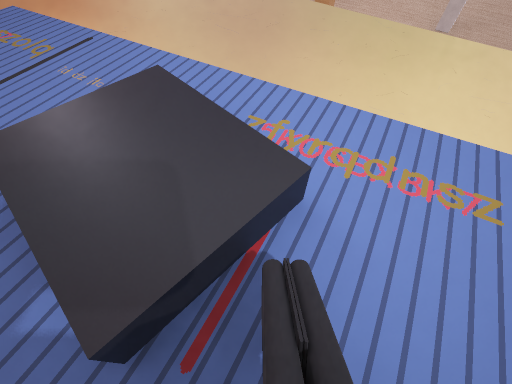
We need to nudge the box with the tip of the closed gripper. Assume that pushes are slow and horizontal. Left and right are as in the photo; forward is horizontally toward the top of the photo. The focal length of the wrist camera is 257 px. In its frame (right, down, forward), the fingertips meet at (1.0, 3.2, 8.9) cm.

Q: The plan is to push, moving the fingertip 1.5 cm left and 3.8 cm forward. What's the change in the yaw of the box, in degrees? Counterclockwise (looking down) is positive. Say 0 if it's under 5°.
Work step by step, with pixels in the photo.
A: The push goes from (284, 286) to (243, 195).
In the photo, it goes mostly up.
The center of mass is at (145, 171).
The push's line passes right of the center of mass.
Pushing up, right of the center of mass, turns it counterclockwise.
Answer: 12
